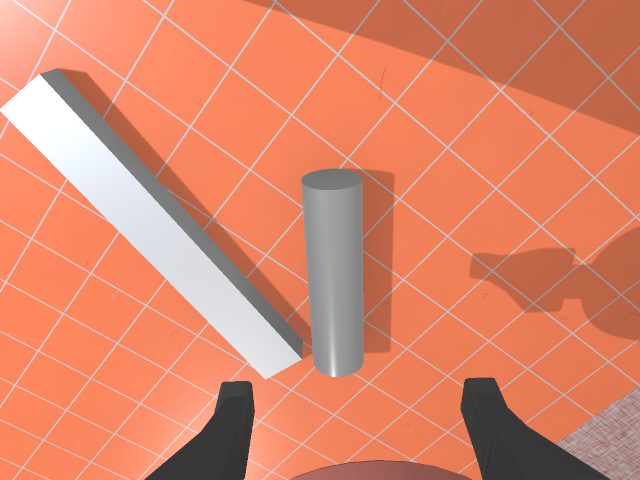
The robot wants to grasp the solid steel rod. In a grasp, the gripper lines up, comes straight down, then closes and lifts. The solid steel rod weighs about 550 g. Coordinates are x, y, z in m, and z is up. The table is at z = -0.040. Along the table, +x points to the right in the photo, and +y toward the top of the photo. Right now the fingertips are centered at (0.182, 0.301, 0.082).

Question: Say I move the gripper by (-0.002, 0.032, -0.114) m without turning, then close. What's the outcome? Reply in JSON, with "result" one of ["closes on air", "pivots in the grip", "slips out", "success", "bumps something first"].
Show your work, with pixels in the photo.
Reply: Open fingertips: (271, 172) and (405, 170)
Their height above the table: 0.009 m
Way in: clear.
The fingers overlap it by 0.020 m from their tips.
Width at the pads: 0.028 m
Once gripped, the pads press on it head-on.
Weight: about 550 g
Center of mass: (335, 277), 0.054 m horizontally from the middle of where it's gripped
That's more twist than the pads can resist.
Answer: {"result": "pivots in the grip"}

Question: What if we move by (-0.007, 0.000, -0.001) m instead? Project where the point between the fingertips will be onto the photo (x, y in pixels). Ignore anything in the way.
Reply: (334, 394)

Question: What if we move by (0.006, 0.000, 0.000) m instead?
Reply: (376, 395)

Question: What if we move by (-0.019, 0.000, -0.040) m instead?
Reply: (300, 317)
